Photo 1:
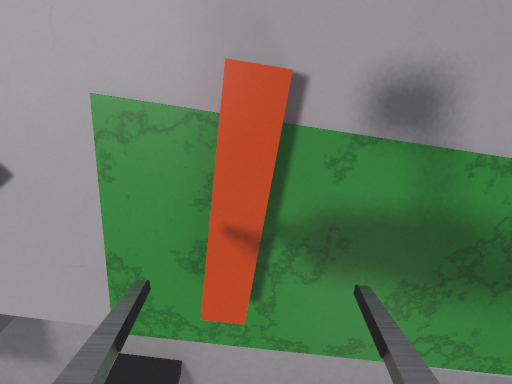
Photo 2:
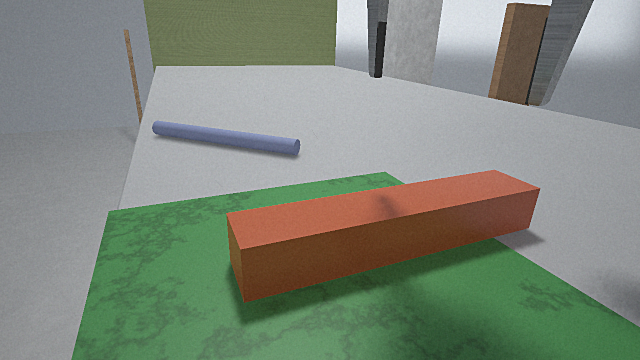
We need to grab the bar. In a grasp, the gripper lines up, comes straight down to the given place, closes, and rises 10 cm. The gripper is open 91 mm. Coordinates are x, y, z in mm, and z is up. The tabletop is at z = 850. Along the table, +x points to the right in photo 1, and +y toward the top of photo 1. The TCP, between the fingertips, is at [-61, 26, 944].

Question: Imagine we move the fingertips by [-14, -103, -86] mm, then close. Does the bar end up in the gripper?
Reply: No.

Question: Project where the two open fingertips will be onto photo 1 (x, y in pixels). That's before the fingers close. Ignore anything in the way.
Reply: [187, 303] and [289, 305]

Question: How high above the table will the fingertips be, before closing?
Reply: 8 mm
